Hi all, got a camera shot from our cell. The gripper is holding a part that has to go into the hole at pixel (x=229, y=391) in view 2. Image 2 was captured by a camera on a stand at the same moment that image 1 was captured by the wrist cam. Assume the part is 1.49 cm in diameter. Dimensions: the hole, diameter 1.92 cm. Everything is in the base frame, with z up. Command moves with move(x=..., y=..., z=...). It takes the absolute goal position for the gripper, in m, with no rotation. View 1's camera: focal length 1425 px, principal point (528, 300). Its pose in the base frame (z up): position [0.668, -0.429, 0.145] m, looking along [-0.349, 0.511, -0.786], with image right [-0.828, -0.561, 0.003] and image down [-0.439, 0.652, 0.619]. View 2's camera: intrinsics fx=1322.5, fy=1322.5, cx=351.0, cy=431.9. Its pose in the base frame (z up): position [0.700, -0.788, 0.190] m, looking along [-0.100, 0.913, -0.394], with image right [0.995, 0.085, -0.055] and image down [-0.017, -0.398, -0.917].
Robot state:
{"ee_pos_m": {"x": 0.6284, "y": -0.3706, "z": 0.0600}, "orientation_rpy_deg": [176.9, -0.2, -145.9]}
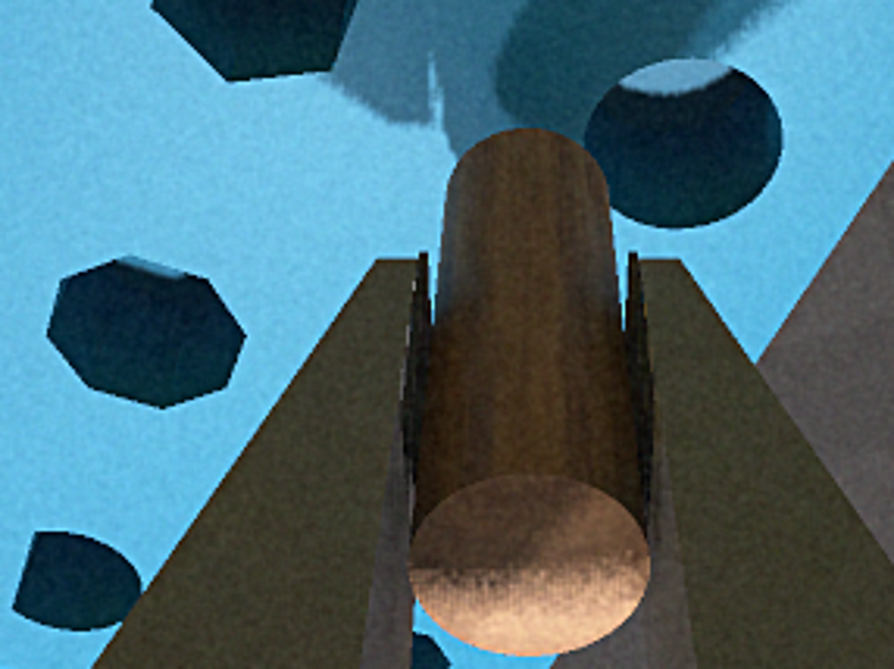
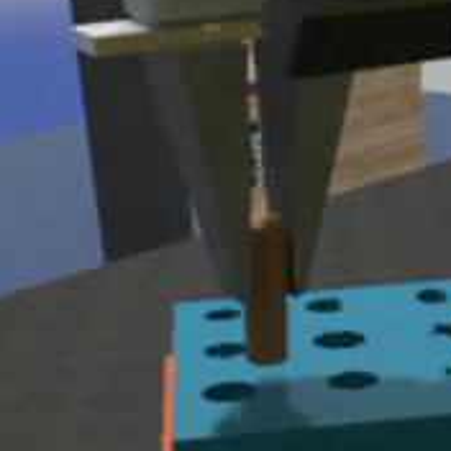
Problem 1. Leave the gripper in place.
move(x=0.6284, y=-0.3706, z=0.0600)
